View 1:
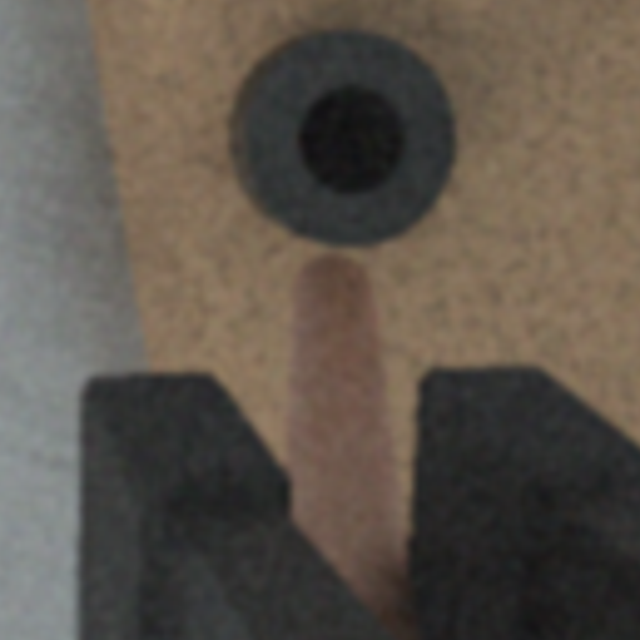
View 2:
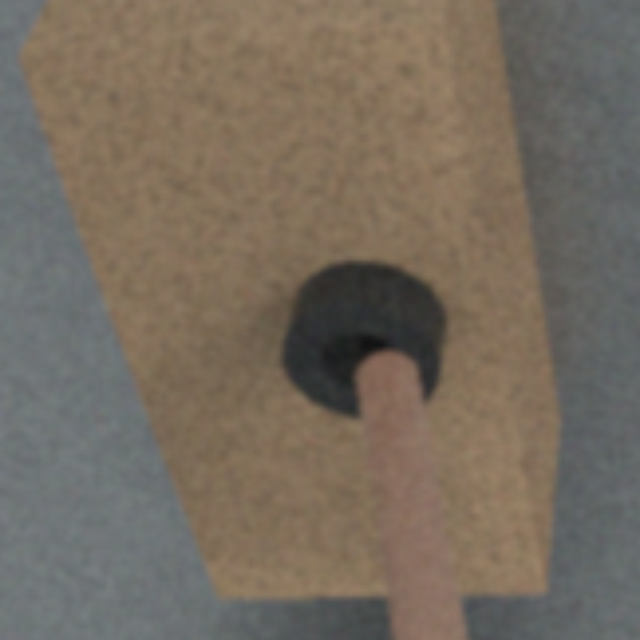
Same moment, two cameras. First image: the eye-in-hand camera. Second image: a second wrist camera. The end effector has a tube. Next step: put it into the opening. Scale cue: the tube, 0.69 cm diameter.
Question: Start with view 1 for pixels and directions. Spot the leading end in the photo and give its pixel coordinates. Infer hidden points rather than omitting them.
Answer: [333, 293]

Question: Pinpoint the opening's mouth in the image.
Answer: [352, 139]

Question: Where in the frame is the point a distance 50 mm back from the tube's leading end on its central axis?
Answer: [340, 456]

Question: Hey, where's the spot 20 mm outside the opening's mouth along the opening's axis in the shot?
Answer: [413, 151]

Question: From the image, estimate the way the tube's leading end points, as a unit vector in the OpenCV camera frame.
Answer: [0.13, -0.23, 0.96]

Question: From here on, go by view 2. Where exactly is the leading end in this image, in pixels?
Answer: [386, 376]

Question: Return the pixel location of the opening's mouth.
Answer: [361, 363]

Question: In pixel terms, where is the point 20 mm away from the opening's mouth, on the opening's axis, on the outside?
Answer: [337, 484]

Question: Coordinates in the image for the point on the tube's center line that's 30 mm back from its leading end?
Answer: [418, 569]

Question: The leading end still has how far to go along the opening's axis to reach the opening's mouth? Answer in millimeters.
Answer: 14.2 mm

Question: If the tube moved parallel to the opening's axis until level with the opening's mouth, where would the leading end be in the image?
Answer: [402, 292]

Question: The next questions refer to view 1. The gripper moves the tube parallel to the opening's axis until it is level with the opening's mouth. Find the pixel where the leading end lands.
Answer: [295, 275]

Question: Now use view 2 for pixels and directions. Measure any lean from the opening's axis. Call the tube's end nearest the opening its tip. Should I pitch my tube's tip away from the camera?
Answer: No.

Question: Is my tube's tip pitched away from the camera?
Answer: Yes.

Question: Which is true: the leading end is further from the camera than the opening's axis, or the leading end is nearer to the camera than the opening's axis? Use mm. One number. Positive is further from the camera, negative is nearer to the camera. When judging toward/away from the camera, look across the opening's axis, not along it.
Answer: -12.8

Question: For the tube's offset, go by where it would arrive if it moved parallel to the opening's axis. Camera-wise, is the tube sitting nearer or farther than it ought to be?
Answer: nearer

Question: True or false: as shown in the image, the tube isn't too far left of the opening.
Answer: True

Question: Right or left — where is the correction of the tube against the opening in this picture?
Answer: Left

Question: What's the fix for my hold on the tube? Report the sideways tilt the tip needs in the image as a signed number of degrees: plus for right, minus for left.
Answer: 12.2°

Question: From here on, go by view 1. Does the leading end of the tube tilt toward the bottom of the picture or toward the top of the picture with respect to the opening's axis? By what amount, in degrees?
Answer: up, 5.0°

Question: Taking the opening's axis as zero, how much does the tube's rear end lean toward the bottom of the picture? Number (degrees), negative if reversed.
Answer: 5.0

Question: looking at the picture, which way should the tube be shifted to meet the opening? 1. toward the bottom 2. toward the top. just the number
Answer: 2
